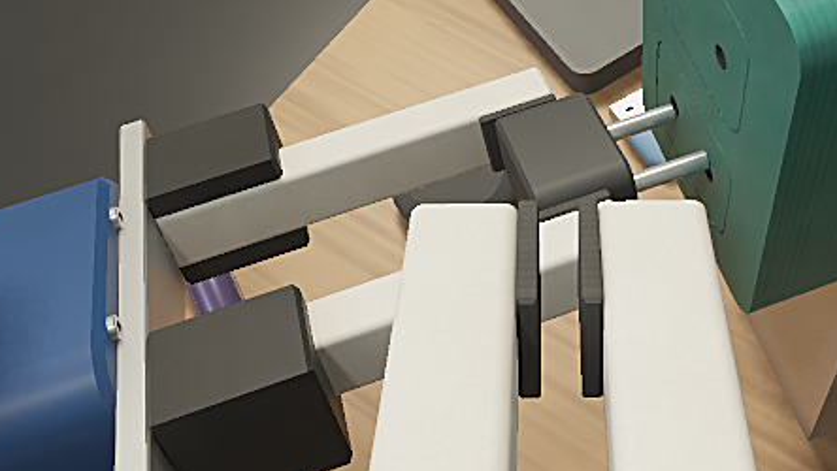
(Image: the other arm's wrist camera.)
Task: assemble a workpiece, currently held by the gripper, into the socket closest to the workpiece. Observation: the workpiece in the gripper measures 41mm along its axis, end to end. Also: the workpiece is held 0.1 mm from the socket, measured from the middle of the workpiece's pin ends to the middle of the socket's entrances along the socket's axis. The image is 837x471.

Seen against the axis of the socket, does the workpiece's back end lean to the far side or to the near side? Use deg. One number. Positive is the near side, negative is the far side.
0
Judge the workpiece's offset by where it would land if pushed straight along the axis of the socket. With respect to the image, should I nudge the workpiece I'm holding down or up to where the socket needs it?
down
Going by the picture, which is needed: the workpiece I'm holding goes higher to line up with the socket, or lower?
lower
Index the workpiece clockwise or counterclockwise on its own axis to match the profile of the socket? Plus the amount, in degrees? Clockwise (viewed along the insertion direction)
clockwise, 19°
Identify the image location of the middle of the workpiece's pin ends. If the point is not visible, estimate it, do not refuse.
x=690, y=134
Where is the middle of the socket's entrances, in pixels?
x=690, y=137
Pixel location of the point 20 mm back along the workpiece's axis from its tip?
x=607, y=162
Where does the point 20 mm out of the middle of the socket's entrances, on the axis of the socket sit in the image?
x=608, y=165
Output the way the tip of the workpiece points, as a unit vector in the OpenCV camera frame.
[0.94, -0.31, 0.15]
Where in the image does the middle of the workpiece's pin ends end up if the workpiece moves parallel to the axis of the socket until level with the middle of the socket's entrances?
x=690, y=134
